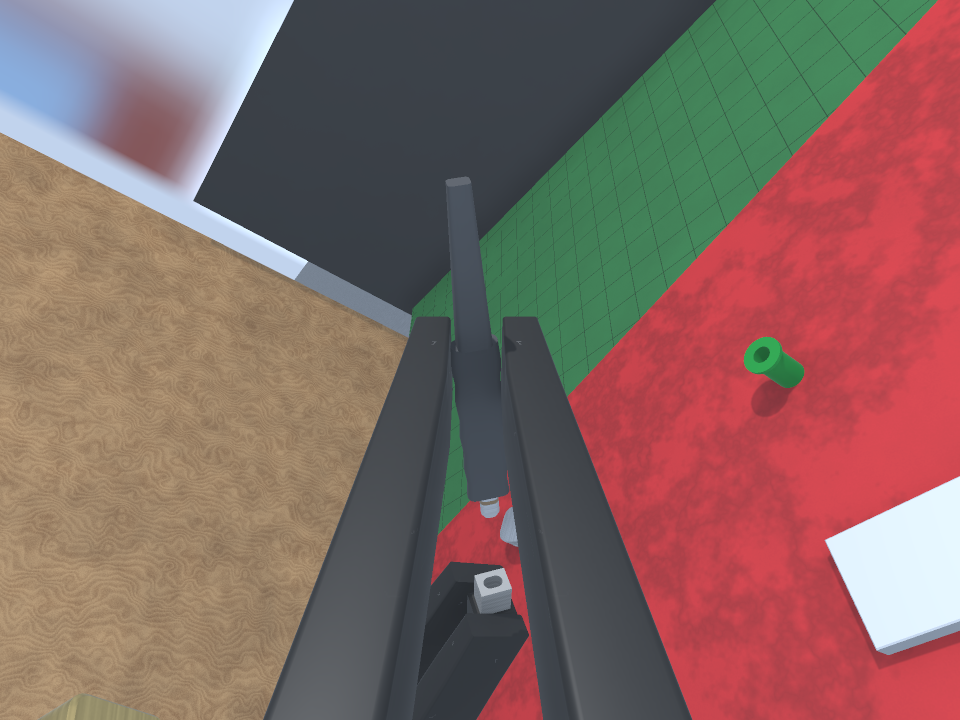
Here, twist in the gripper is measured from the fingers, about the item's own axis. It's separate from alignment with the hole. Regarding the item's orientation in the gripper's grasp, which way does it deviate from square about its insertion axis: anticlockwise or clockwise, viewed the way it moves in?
Anticlockwise

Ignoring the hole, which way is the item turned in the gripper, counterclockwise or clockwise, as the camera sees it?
It's turned counterclockwise in the gripper.

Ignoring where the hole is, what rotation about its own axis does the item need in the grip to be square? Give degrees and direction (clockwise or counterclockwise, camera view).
11° clockwise

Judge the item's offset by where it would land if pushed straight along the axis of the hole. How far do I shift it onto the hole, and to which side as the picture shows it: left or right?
1.4 mm to the right

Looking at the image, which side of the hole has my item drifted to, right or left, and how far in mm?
Left, 1.4 mm

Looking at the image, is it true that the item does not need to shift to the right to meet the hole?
No

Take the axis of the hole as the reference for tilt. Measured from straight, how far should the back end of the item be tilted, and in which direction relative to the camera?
2°, away from the camera

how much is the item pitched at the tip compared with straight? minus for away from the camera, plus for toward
-2°

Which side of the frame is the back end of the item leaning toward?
Left

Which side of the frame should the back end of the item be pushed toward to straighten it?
Right

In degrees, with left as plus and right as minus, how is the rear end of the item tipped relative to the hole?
+5°
